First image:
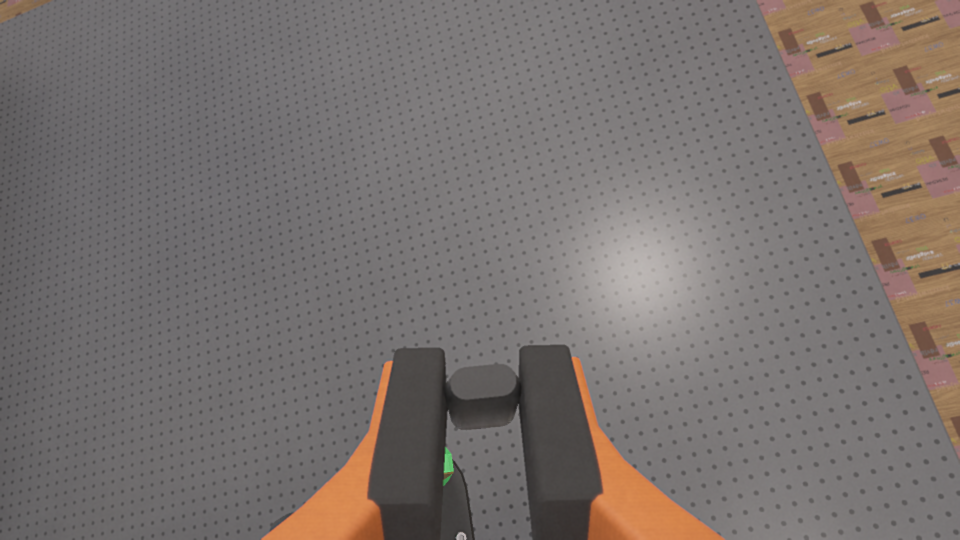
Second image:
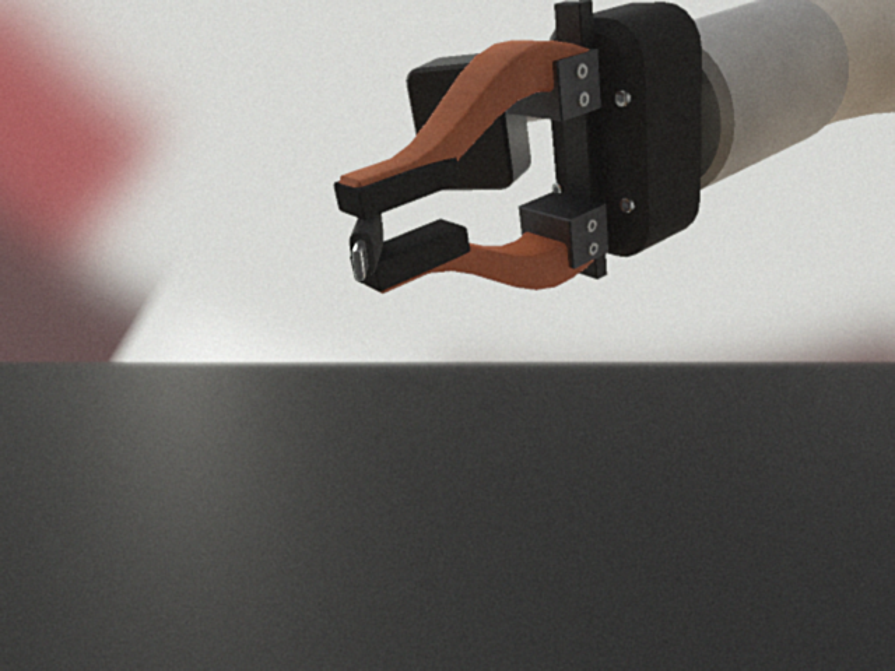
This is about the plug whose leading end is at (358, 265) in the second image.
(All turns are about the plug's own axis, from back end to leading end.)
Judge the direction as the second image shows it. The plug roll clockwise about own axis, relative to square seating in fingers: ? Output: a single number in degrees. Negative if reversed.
5

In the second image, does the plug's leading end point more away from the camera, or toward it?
Toward

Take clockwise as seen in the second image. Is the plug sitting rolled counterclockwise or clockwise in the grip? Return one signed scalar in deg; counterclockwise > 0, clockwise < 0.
-5

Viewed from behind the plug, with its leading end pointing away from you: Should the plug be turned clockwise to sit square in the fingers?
Yes
